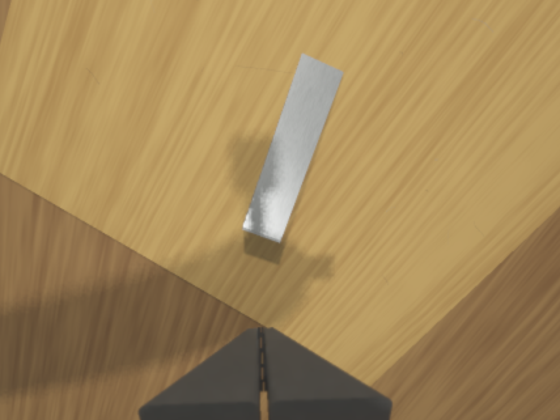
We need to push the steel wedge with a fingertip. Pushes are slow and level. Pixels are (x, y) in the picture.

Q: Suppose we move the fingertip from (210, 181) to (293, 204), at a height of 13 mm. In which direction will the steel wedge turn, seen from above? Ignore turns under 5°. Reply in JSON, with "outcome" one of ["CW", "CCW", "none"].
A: {"outcome": "CCW"}
